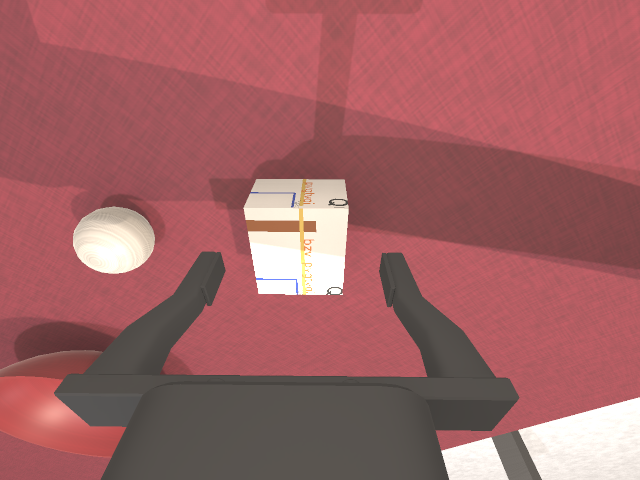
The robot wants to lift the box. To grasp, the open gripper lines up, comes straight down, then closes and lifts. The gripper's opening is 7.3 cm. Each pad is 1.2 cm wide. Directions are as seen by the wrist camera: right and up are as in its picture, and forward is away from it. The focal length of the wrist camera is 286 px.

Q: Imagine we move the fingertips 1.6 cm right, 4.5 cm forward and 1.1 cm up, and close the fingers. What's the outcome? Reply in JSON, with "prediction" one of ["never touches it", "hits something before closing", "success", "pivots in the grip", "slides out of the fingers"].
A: {"prediction": "hits something before closing"}

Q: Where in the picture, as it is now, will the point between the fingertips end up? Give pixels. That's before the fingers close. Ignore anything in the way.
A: (332, 239)

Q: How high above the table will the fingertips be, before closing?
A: 1.6 cm

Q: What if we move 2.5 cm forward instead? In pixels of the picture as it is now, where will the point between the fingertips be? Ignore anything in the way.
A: (304, 258)

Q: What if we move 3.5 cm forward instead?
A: (305, 257)
